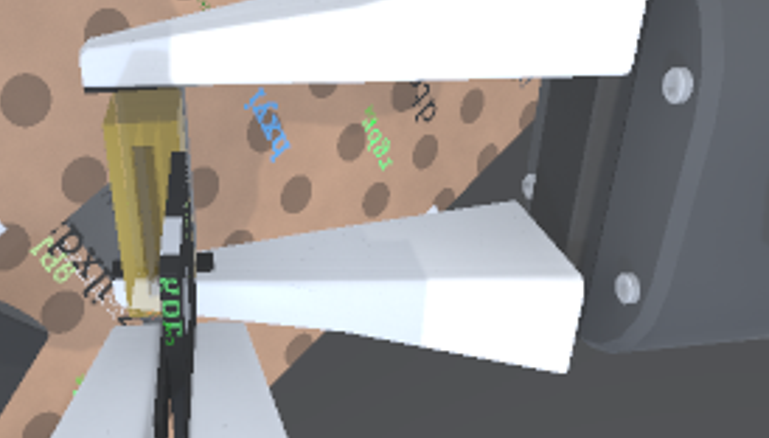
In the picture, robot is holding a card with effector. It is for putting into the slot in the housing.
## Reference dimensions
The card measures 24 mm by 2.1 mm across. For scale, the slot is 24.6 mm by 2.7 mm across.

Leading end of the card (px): x=184, y=228
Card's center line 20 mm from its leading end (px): x=180, y=305
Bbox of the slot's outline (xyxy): [133, 148, 168, 296]
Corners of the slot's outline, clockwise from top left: x=133, y=149, x=152, y=148, x=168, y=295, x=150, y=296
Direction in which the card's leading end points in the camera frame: [-0.04, -0.52, 0.85]
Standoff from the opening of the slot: 2.6 mm
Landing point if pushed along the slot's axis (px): x=185, y=219

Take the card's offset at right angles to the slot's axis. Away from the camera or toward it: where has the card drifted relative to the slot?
Toward it

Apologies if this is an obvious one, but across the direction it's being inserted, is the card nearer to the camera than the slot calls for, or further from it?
nearer

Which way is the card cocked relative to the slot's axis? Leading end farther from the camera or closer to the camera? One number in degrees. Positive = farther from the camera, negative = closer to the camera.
0
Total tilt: 0°
